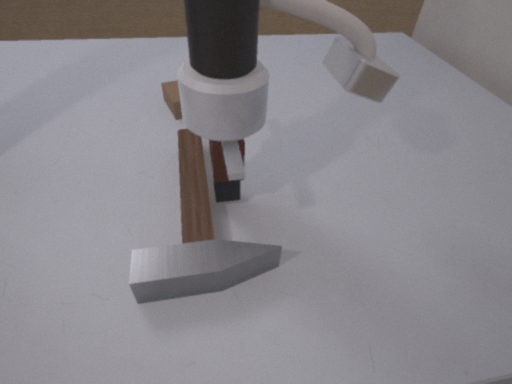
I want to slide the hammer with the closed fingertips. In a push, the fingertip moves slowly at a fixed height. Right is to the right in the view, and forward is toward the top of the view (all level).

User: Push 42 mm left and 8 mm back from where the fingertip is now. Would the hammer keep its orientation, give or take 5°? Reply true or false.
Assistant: false
